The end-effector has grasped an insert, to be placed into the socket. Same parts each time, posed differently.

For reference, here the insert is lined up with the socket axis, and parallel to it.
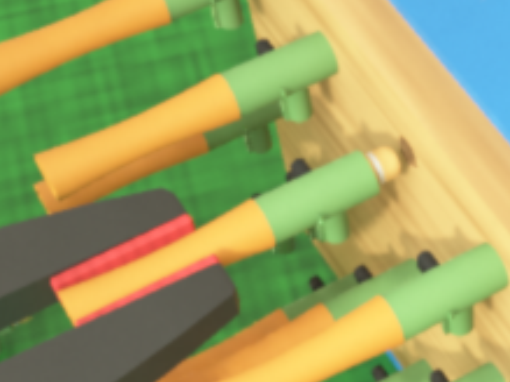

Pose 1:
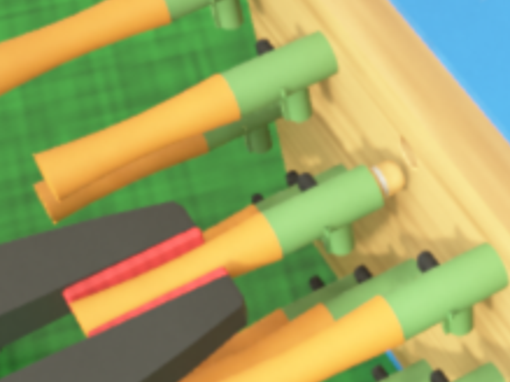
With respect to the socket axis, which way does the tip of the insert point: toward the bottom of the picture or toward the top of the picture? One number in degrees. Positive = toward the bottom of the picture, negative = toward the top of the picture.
0.0
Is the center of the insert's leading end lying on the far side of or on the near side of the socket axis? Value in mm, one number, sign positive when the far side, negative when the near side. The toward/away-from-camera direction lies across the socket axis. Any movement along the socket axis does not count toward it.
5.0
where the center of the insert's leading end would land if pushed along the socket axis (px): (406, 169)
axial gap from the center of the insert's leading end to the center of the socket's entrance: 1.5 mm

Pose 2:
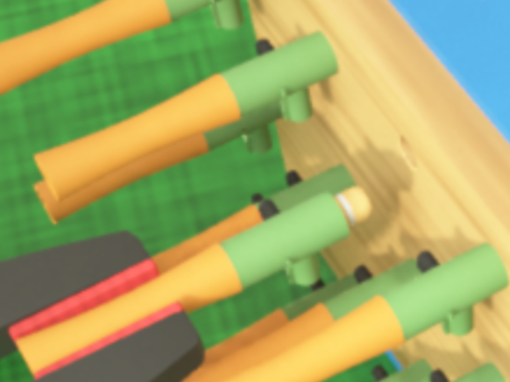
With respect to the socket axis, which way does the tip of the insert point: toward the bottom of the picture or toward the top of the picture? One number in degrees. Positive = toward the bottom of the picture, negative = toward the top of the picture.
0.0
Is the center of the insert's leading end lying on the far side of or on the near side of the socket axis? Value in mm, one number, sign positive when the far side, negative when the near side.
-4.4
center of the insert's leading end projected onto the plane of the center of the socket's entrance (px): (425, 170)
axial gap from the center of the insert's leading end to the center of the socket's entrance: 11.0 mm

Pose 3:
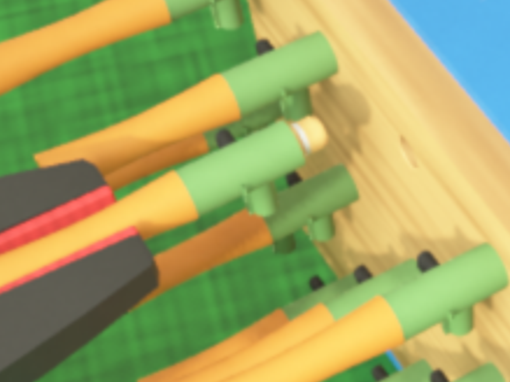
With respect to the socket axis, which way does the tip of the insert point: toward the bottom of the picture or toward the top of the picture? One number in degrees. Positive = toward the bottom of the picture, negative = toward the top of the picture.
-0.5
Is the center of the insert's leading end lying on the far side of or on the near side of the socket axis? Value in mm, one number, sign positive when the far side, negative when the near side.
0.9
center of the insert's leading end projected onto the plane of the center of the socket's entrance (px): (381, 101)
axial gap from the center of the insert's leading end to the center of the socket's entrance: 11.0 mm

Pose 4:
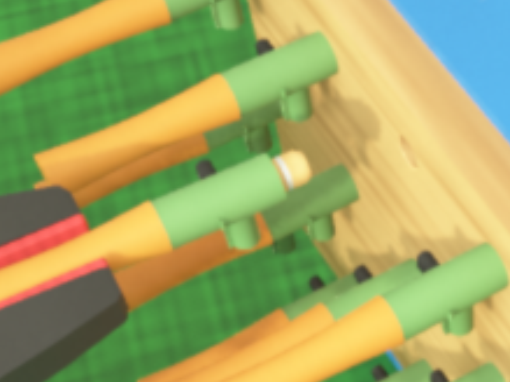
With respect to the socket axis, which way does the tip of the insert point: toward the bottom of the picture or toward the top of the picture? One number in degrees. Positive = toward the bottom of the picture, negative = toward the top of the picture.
2.2
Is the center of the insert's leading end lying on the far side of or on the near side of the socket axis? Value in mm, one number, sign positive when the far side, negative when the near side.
-5.5
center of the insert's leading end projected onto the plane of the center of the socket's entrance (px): (402, 118)
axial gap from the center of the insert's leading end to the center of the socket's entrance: 17.2 mm
